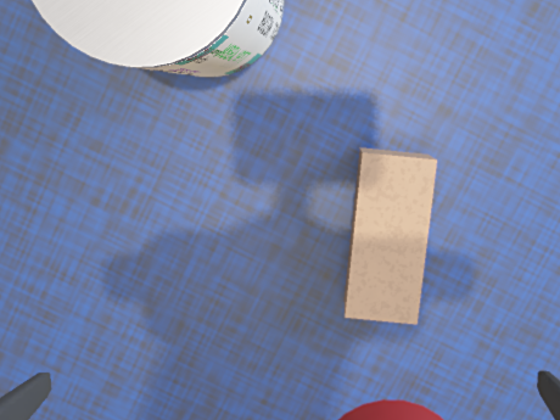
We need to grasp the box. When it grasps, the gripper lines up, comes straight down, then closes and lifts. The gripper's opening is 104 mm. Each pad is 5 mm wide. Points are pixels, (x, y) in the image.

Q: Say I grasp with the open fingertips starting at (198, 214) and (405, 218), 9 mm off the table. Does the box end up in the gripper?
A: No.
